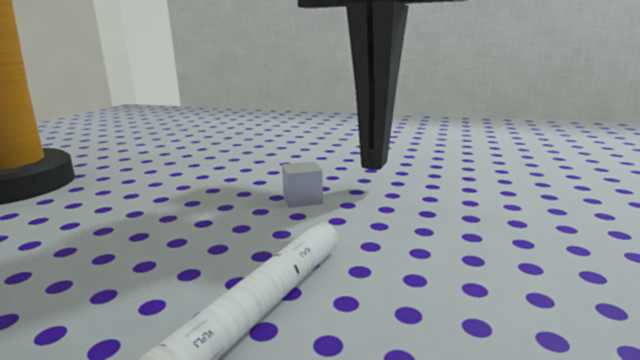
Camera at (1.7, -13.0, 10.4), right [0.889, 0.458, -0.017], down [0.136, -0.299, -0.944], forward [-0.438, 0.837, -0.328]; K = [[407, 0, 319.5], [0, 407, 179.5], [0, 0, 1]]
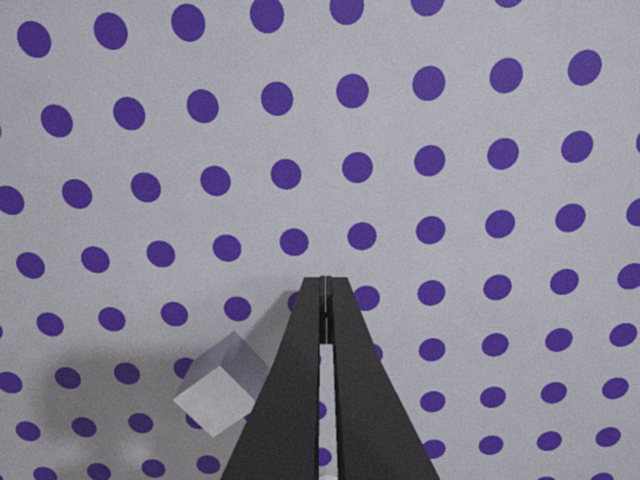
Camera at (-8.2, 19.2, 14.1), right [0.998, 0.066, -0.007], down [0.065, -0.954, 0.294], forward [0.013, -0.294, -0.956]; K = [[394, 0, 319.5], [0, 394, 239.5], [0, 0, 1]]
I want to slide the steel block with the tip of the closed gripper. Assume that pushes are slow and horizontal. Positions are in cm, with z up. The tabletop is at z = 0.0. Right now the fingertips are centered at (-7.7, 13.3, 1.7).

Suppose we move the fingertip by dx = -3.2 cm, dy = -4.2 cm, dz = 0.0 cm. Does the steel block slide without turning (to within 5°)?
No

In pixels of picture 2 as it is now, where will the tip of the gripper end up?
(231, 394)
